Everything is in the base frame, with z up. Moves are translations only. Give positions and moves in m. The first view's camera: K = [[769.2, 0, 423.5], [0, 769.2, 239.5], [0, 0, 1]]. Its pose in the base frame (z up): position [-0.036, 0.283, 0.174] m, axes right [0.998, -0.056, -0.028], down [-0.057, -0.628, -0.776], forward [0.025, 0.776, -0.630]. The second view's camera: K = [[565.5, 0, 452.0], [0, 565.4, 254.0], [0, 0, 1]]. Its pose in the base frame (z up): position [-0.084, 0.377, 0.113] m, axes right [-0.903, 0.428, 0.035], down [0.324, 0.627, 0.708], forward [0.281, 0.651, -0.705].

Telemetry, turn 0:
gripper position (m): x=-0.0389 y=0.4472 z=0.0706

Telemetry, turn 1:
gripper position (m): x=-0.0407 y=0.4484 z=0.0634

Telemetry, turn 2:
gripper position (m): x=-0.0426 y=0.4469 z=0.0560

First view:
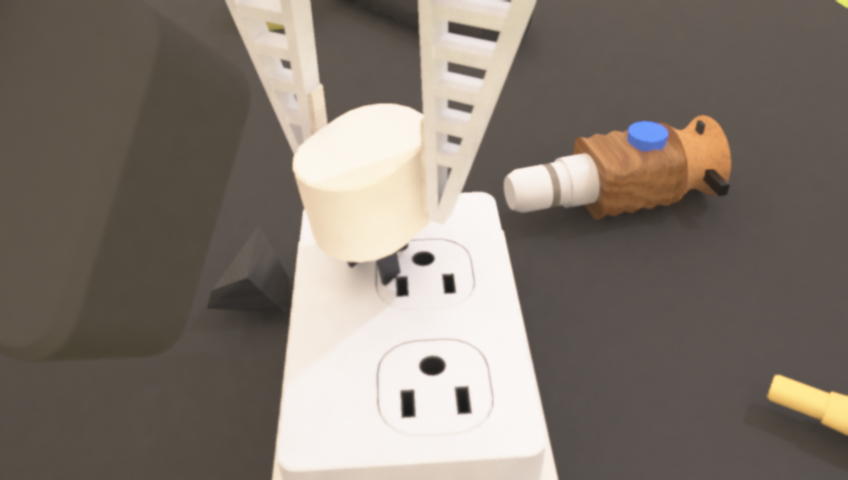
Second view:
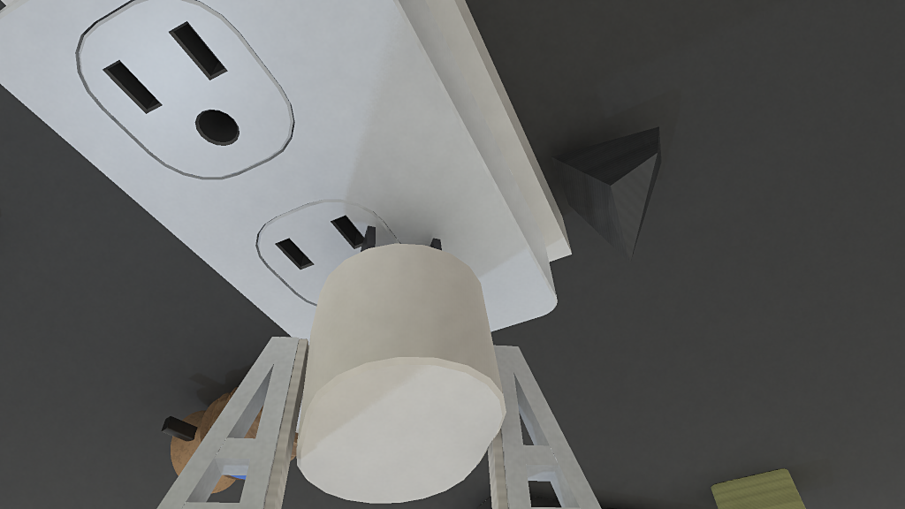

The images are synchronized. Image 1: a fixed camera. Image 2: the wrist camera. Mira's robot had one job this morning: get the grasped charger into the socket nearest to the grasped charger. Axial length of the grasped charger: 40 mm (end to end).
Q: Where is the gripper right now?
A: x=-0.0426 y=0.4469 z=0.0560
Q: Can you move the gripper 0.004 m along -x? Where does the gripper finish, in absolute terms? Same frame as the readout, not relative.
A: x=-0.0466 y=0.4469 z=0.0560
